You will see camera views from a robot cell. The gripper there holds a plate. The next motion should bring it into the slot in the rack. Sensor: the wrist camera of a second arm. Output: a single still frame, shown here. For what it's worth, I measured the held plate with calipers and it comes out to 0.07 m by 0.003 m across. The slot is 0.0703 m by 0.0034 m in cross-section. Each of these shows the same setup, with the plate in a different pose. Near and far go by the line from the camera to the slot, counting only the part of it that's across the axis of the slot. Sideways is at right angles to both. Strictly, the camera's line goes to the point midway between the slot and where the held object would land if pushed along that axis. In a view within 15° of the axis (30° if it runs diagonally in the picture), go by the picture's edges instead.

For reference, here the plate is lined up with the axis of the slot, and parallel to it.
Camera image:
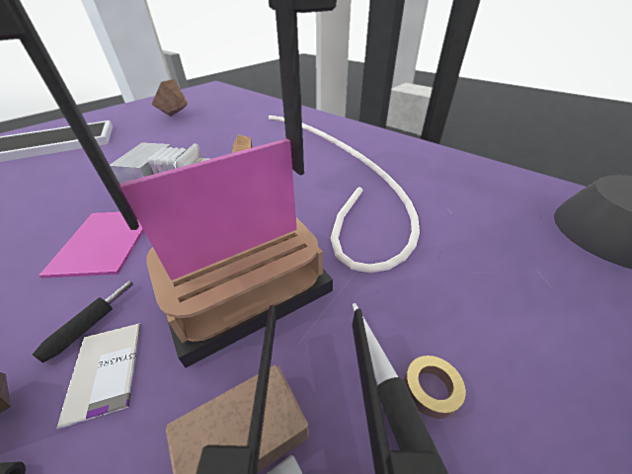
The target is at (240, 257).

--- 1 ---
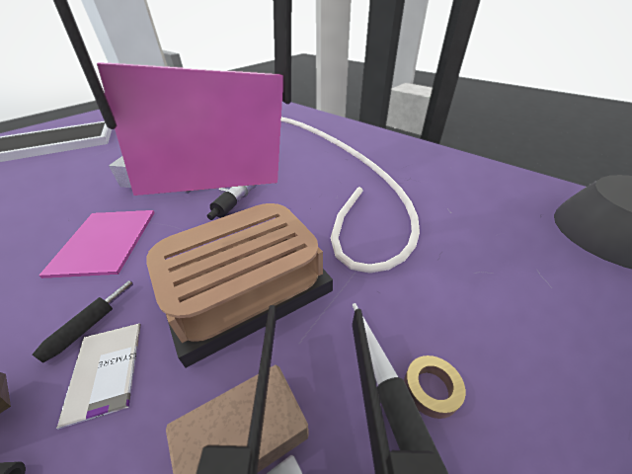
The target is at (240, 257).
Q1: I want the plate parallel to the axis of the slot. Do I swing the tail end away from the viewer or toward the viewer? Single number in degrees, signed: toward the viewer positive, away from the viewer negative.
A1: 2
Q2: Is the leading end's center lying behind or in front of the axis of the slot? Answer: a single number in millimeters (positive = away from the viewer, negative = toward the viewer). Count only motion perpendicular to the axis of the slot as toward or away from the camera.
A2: 21.2
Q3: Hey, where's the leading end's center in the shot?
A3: (211, 187)
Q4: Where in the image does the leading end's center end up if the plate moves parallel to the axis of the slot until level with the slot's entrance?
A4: (226, 235)
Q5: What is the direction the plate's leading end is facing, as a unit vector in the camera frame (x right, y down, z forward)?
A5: [-0.12, 0.79, 0.61]

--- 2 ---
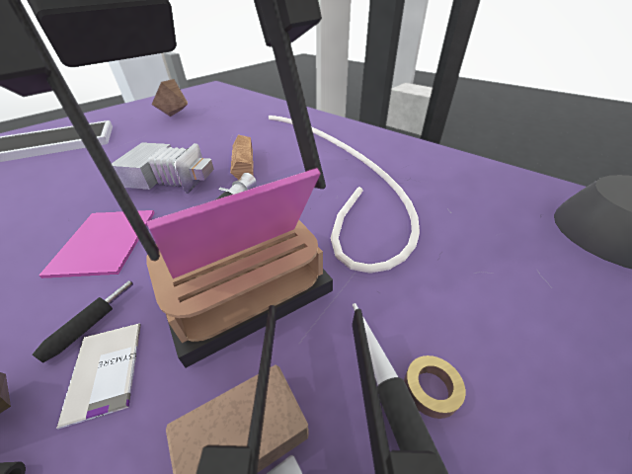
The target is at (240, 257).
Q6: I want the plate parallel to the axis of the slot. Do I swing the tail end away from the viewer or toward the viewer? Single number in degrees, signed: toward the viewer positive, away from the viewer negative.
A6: -26
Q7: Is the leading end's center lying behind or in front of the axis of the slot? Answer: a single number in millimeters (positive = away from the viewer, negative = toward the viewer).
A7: 2.7
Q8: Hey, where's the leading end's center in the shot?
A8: (238, 249)
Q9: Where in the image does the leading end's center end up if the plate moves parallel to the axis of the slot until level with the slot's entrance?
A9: (239, 253)
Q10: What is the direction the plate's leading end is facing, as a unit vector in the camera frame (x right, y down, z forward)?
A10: [-0.26, 0.42, 0.87]

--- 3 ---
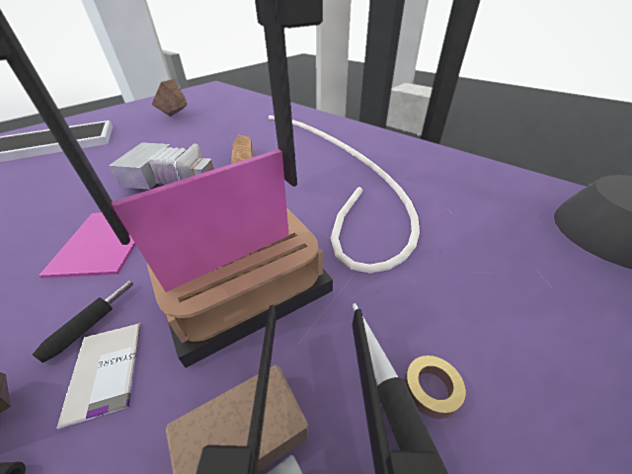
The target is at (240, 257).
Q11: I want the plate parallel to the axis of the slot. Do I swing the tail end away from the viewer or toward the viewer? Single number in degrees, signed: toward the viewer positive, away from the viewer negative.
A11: -3
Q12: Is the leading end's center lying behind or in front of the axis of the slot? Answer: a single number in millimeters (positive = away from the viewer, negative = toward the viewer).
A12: -0.8
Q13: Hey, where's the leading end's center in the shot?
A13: (231, 259)
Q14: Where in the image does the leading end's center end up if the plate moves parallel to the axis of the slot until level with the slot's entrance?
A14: (231, 260)
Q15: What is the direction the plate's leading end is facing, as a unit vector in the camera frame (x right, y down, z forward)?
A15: [0.01, 0.71, 0.71]

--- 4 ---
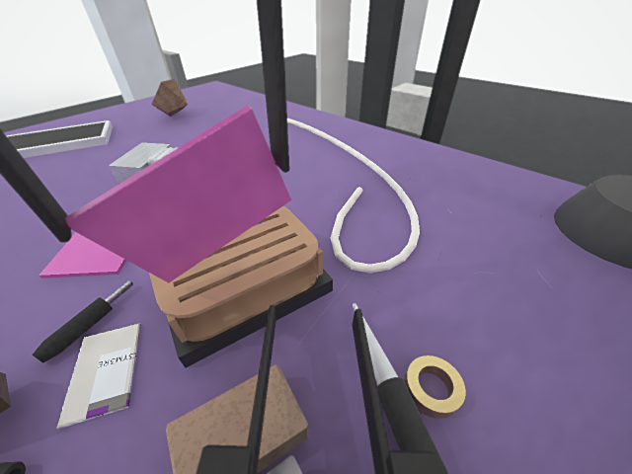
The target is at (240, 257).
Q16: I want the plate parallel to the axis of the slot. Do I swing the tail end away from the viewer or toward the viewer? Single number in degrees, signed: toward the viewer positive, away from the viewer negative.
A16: -14
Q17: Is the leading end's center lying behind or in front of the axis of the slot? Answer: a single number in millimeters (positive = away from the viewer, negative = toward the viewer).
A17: -5.5
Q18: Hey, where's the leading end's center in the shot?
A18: (230, 238)
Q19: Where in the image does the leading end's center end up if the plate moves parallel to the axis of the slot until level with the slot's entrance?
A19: (238, 265)
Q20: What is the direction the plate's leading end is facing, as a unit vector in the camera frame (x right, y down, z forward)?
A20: [0.21, 0.46, 0.86]

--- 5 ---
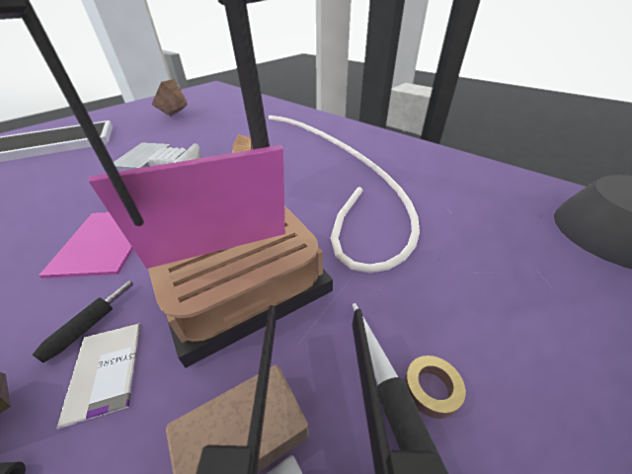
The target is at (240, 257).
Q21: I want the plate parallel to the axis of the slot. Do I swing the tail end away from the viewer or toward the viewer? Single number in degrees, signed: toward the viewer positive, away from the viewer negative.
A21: -9
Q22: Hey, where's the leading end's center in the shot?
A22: (219, 248)
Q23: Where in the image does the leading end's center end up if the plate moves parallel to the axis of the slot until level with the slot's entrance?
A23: (223, 260)
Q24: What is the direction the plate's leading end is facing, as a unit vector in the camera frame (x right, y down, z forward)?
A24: [-0.05, 0.64, 0.76]
